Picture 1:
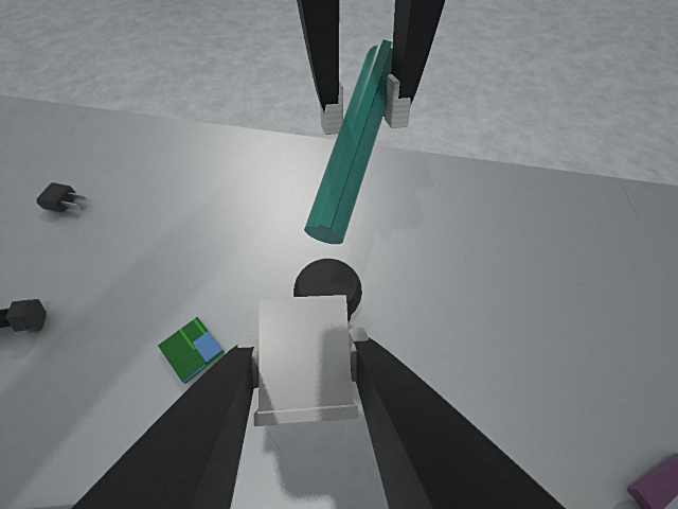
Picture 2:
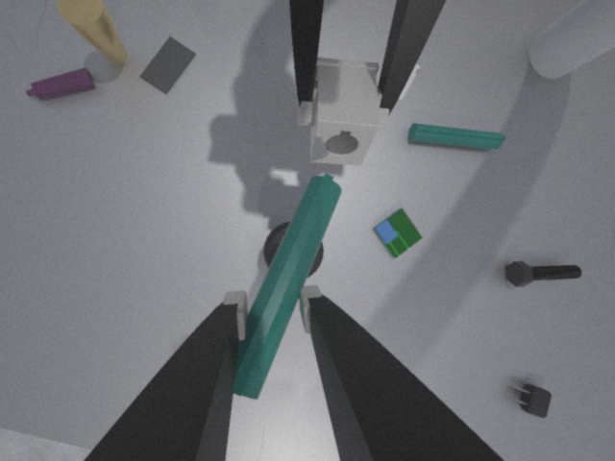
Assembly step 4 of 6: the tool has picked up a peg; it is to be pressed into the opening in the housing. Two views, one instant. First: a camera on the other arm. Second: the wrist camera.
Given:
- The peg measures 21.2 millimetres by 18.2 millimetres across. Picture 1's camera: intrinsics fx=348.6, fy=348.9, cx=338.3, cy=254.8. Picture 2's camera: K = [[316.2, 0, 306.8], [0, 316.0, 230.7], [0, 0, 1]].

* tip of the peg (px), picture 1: [323, 235]
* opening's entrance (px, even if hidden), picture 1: [303, 303]
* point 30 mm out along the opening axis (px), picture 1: [301, 236]
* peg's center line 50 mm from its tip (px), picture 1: [354, 143]
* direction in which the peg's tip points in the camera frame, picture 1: [-0.29, 0.91, -0.29]
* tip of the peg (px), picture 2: [325, 186]
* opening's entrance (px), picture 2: [341, 145]
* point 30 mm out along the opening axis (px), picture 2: [342, 192]
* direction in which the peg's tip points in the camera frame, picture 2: [0.37, -0.86, 0.36]
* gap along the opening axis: 29 mm
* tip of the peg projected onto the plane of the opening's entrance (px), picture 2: [325, 140]
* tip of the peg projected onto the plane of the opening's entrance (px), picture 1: [326, 301]
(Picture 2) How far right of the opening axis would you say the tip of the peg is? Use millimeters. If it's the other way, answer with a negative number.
-9
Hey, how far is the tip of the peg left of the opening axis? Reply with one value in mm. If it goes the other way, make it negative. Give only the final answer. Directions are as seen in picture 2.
9
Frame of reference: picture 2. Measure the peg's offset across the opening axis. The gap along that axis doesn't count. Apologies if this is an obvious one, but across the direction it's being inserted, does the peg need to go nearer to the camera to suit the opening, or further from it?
further
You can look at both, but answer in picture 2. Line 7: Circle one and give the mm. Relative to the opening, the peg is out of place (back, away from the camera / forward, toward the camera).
Forward, toward the camera, 5 mm
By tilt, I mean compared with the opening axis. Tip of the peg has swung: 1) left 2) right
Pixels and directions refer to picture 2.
2
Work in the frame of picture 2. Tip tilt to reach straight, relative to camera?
3° toward the camera.
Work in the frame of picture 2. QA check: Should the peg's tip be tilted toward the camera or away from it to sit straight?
The tip should be tilted 3° toward the camera.
